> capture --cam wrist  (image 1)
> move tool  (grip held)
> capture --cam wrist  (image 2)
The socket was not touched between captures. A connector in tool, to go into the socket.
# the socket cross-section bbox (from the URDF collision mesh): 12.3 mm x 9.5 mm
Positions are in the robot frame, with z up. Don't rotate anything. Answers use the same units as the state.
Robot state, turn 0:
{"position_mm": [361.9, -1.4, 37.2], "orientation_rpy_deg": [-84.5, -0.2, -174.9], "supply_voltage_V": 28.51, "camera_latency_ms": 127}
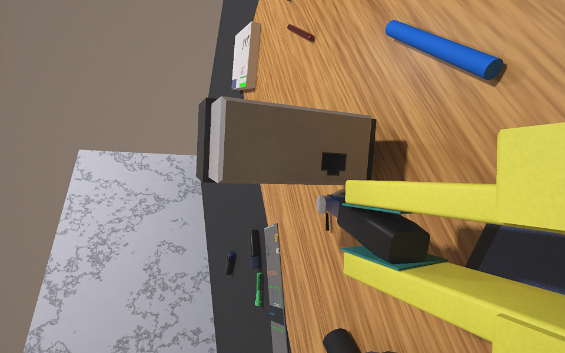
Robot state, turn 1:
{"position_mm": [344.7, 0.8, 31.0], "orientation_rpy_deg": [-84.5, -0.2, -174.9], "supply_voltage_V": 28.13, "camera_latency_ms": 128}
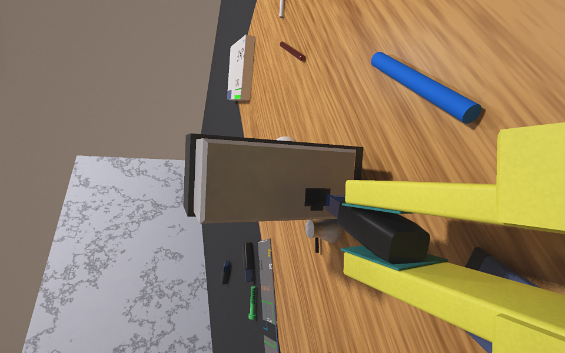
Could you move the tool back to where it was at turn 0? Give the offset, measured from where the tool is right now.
[17.2, -2.2, 6.2]
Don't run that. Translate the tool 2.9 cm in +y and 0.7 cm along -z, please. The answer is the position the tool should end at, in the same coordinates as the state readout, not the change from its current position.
[344.7, 29.8, 24.0]
